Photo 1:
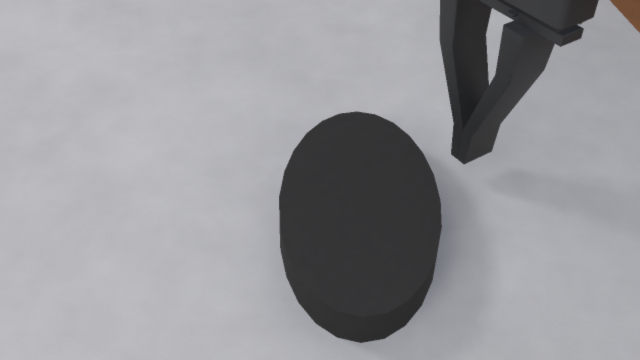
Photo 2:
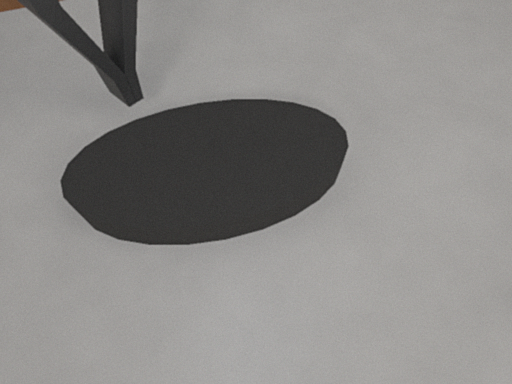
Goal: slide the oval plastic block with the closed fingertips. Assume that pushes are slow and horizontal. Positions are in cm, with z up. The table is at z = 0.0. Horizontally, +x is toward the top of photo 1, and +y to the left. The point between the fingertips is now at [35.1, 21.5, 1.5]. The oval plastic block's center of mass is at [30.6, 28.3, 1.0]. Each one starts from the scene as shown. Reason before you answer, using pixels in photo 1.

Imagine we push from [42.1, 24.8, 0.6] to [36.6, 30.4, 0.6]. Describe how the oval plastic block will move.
Center of mass: [358, 211]
Path: [404, 97] to [320, 147]
Looking along the push, its line passes 5.8 cm right of the center of mass.
Pushing on the right turns it counterclockwise.
Answer: It slides, and turns counterclockwise by about 20° (seen from above).

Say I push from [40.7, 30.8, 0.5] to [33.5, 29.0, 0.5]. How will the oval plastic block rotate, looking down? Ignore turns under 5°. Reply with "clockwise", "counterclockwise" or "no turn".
Center of mass: [358, 211]
Path: [312, 109] to [343, 182]
The line of the push goes through the center of mass.
That leaves almost no lever to turn it.
Answer: no turn

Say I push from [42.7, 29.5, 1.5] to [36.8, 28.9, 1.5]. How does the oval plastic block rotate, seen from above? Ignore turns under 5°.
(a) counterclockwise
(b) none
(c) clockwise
Center of mass: [358, 211]
Path: [333, 79] to [344, 133]
The line of the push goes through the center of mass.
That leaves almost no lever to turn it.
Answer: b

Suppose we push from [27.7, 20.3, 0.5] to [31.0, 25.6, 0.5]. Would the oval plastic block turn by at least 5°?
Center of mass: [358, 211]
Path: [514, 258] to [406, 213]
Looking along the push, its line passes 1.8 cm right of the center of mass.
Pushing on the right turns it counterclockwise.
Answer: Yes

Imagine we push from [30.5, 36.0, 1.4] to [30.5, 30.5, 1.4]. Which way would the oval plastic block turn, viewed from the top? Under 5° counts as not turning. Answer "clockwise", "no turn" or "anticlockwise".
Center of mass: [358, 211]
Path: [215, 205] to [317, 206]
Looking along the push, its line passes 0.1 cm right of the center of mass.
That leaves almost no lever to turn it.
Answer: no turn
